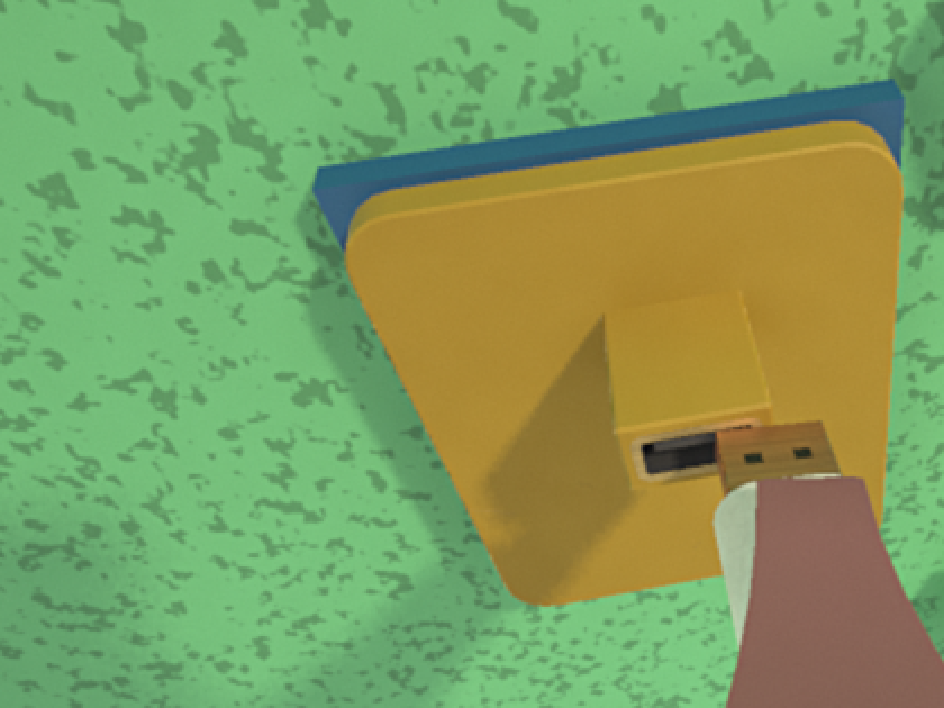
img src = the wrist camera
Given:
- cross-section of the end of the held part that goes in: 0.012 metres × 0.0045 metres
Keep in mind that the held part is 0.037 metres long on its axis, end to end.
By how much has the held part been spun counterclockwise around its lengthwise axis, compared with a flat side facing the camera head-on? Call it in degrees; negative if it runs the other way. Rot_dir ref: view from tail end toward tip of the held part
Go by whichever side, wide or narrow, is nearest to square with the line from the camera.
-13
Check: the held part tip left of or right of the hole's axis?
right
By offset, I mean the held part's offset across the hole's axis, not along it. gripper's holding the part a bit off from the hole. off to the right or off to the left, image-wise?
to the right
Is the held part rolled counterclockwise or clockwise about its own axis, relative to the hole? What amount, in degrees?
5° clockwise
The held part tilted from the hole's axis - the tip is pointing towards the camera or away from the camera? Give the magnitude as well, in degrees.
8° away
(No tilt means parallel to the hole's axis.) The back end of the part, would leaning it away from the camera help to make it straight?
Yes
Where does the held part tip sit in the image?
[768, 441]
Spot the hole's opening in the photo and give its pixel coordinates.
[699, 450]
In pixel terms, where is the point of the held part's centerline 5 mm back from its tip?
[776, 468]
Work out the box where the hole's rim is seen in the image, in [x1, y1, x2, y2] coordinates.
[638, 423, 756, 475]
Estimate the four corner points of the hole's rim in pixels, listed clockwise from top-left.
[638, 443], [753, 423], [756, 456], [647, 475]
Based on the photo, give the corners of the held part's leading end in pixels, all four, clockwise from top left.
[714, 430], [822, 418], [820, 451], [716, 462]
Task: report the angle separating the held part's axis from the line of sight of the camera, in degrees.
38
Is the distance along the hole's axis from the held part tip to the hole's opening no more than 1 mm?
yes
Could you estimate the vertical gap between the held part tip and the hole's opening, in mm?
0.5
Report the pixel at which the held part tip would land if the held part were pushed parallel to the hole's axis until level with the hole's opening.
[768, 438]
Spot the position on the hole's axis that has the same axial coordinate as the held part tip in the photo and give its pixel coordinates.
[699, 453]
